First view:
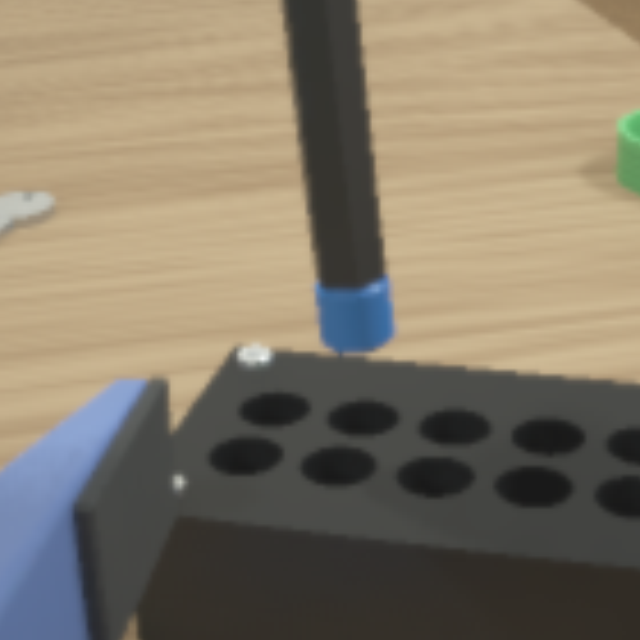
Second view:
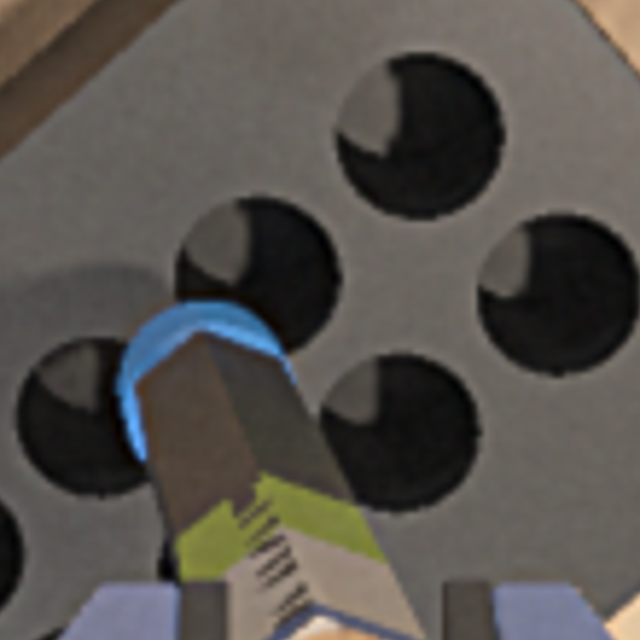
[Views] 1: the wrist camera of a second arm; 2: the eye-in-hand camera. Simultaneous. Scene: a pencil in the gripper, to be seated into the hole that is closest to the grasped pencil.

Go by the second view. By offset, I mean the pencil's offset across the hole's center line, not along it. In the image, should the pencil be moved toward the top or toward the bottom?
Top
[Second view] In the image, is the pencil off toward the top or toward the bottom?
Bottom
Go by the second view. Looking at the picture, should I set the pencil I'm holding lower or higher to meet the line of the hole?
higher
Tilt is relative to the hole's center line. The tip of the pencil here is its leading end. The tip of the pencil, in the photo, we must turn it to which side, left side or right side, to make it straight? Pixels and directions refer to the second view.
right
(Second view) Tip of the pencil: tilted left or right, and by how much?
Left by 3°
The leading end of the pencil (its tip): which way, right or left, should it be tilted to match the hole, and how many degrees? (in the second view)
Right, 3°
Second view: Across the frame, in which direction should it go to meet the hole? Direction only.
right
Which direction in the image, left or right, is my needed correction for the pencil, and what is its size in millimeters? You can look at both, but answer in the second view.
Right, 4.2 mm
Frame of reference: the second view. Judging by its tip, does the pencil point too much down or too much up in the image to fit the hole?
down
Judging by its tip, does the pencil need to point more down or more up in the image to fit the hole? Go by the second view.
up
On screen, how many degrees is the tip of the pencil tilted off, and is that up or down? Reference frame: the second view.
3°, down
